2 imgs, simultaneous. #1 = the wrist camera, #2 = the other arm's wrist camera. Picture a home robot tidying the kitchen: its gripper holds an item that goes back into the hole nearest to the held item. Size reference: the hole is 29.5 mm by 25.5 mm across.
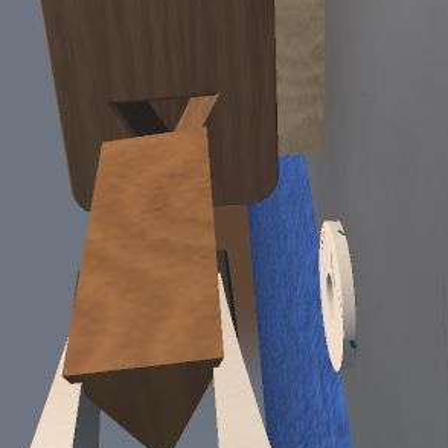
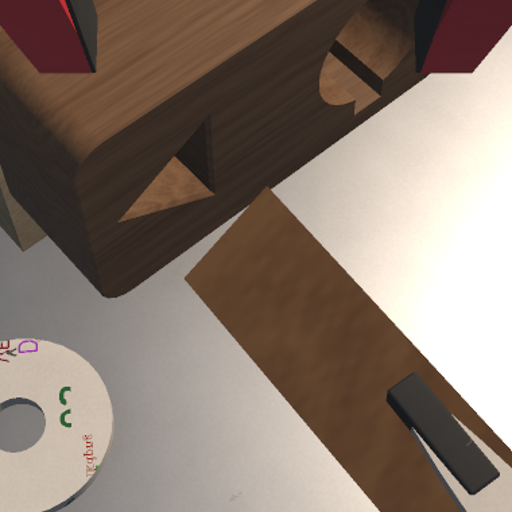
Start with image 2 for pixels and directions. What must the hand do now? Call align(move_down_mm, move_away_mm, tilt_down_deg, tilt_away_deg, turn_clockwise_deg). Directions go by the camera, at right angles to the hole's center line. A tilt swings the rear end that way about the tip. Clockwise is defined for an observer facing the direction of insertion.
align(-0.1, 1.6, -3, 1, 4)

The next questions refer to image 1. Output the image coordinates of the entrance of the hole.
[165, 128]

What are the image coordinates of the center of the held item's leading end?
[159, 161]

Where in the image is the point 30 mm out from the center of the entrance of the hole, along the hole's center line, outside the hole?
[163, 170]

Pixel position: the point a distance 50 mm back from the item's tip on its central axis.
[155, 265]

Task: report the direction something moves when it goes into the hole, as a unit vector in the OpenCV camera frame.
[0.03, -0.50, 0.86]

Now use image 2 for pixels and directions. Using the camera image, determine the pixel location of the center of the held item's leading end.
[241, 237]

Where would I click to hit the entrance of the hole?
[181, 177]

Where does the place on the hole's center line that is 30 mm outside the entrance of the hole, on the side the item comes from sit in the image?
[265, 261]

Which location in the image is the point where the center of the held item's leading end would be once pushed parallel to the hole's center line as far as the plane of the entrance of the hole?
[179, 175]

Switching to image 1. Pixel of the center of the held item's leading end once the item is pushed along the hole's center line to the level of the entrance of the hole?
[161, 130]

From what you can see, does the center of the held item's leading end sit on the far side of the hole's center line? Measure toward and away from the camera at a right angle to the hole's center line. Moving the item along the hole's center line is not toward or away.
Yes

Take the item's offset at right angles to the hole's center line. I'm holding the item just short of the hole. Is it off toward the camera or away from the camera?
It's off away from the camera.
